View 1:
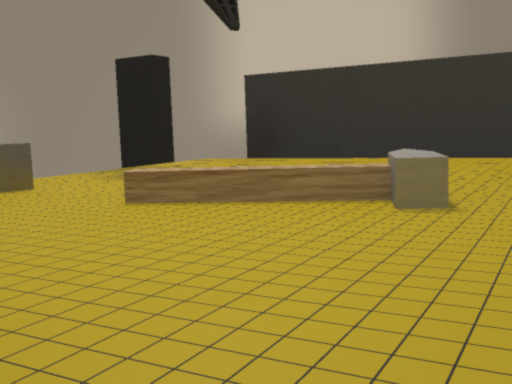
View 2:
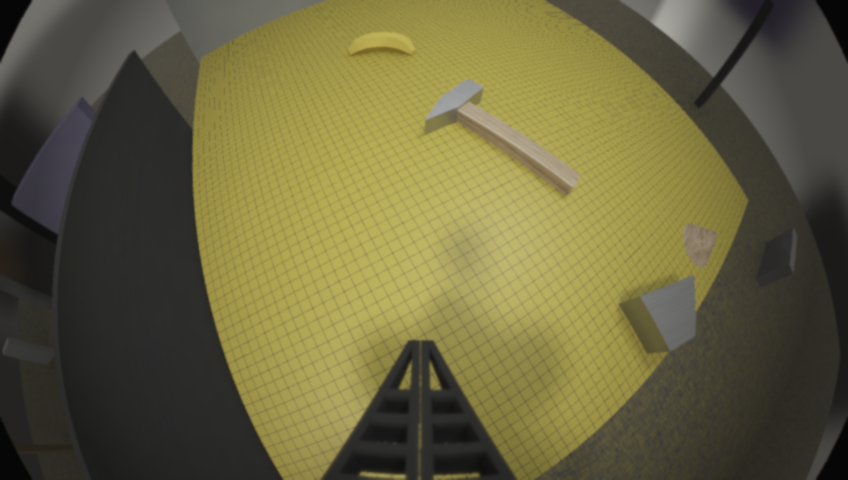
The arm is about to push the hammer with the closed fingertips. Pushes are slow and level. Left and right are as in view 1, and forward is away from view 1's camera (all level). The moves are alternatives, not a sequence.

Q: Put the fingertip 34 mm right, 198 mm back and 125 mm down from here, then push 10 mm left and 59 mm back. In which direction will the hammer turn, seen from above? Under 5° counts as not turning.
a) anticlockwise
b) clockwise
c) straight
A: a

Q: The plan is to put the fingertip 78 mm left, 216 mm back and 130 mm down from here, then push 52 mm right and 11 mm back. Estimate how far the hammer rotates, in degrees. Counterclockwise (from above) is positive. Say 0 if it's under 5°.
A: 0
